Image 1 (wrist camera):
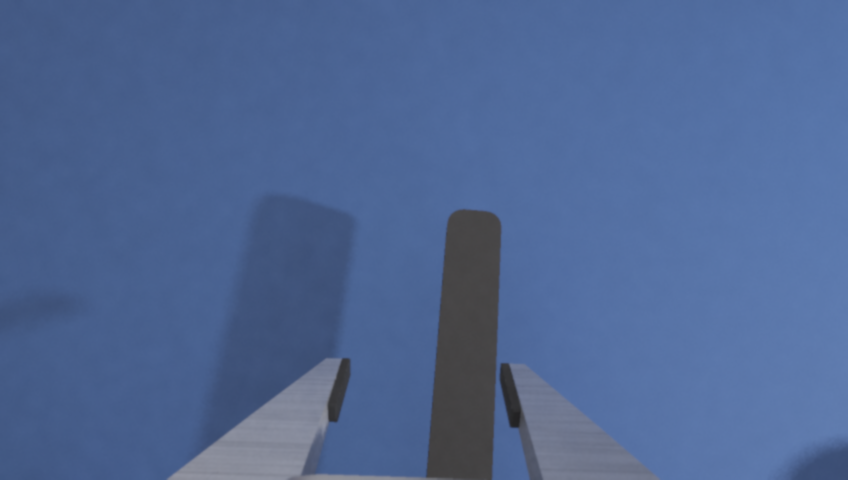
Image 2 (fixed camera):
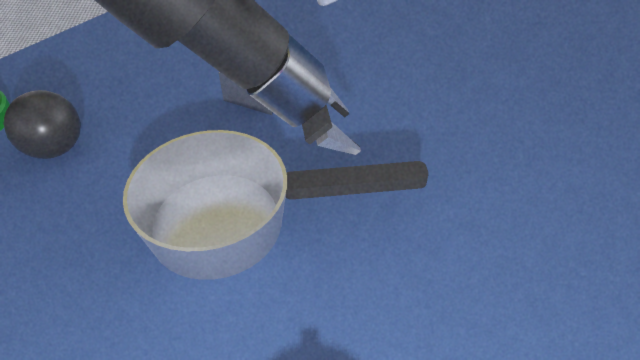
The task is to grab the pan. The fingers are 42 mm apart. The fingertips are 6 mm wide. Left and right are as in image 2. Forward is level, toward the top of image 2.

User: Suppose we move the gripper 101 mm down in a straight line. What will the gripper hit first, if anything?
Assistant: The pan
